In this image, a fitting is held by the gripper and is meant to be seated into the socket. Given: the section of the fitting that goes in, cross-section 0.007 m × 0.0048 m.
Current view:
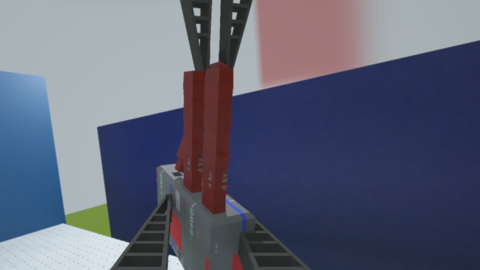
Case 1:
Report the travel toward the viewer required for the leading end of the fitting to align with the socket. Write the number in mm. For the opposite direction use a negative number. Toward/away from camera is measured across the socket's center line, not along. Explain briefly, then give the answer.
Tip at (179, 171), socket at (177, 174)
Gap along the axis ≈ 3.3 mm
Pushed straight in, it lands at (179, 176)
Its miss has a component of 1.9 px toward the viewer
Scale that way ≈ 0.53 px/mm
Offset = 1.9 / 0.53 = 3.6 mm
Answer: -3.6
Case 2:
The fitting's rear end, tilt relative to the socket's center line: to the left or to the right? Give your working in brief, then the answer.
Tip at (179, 171)
50 mm back along its center line: (206, 98)
If it were straight, that would be at (178, 91)
The difference has a component of 28.9 px to the right
At about 1.63 px/mm, that's 28.9 / 1.63 = 17.7 mm
Its rear end leans asin(17.7 / 50) = 21° that way, so its tip points to the left
Answer: Right
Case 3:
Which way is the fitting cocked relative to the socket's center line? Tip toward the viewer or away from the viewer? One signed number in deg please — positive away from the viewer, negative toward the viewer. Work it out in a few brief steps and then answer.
If it were straight, the fitting would be seen about 70° from end-on
It's seen about 85° from end-on
Its rear end leans 85 - 70 = 15° away from the viewer, so its tip points toward the viewer
Answer: -15
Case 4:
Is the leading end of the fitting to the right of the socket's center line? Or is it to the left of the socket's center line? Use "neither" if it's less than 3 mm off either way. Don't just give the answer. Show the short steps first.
Tip at (179, 171), socket at (177, 174)
Gap along the axis ≈ 3.3 mm
Pushed straight in, it lands at (179, 176)
Its miss has a component of 2.0 px to the right
Scale that way ≈ 1.5 px/mm
Offset = 2.0 / 1.5 = 1.3 mm
Answer: neither
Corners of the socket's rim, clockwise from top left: (171, 172), (179, 171), (183, 175), (175, 176)
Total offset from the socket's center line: 3.9 mm
